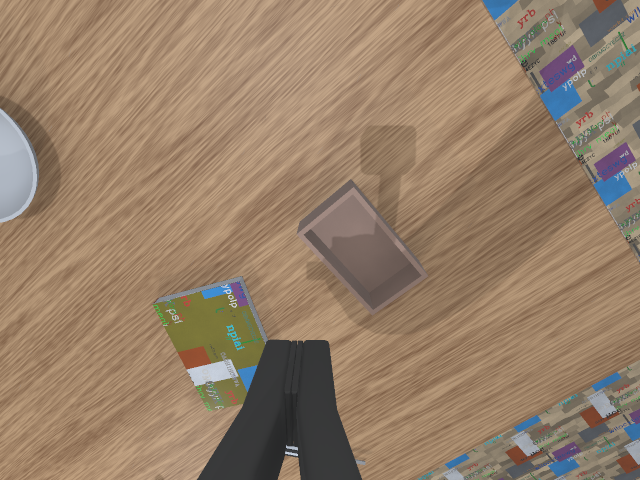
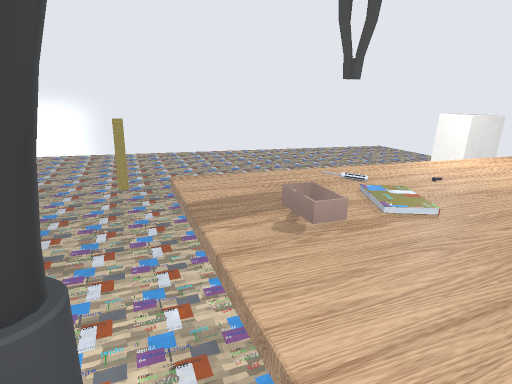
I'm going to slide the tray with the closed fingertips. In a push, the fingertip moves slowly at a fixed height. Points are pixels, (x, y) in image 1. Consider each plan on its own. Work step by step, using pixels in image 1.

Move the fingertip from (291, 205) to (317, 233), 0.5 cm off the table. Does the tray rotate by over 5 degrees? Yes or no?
Center of mass: (361, 246)
Looking along the push, its line passes 2.4 cm right of the center of mass.
Pushing on the right turns it counterclockwise.
Answer: Yes

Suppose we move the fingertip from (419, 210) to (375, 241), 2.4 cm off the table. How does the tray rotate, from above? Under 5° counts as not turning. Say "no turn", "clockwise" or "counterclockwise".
Center of mass: (361, 246)
The line of the push goes through the center of mass.
That leaves almost no lever to turn it.
Answer: no turn

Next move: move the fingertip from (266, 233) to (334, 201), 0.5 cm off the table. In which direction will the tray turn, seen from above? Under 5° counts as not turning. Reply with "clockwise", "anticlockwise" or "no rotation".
Center of mass: (361, 246)
Looking along the push, its line passes 4.5 cm left of the center of mass.
Pushing on the left turns it clockwise.
Answer: clockwise

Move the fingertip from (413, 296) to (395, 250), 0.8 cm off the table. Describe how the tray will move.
Center of mass: (361, 246)
Looking along the push, its line passes 2.7 cm right of the center of mass.
Pushing on the right turns it counterclockwise.
Answer: It slides, and turns counterclockwise by about 20° (seen from above).

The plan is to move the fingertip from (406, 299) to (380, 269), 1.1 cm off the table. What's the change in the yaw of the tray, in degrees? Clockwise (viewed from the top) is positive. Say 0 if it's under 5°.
Center of mass: (361, 246)
Looking along the push, its line passes 0.1 cm left of the center of mass.
That leaves almost no lever to turn it.
Answer: 0

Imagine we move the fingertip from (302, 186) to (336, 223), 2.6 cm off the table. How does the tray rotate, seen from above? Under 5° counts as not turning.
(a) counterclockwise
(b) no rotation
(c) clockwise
Center of mass: (361, 246)
The line of the push goes through the center of mass.
That leaves almost no lever to turn it.
Answer: b

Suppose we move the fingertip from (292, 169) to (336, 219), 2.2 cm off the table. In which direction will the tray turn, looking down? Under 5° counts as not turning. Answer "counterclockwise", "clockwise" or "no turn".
Center of mass: (361, 246)
Looking along the push, its line passes 0.1 cm left of the center of mass.
That leaves almost no lever to turn it.
Answer: no turn

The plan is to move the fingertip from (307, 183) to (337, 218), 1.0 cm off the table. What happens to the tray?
Center of mass: (361, 246)
The line of the push goes through the center of mass.
That leaves almost no lever to turn it.
Answer: It slides along with almost no turn.
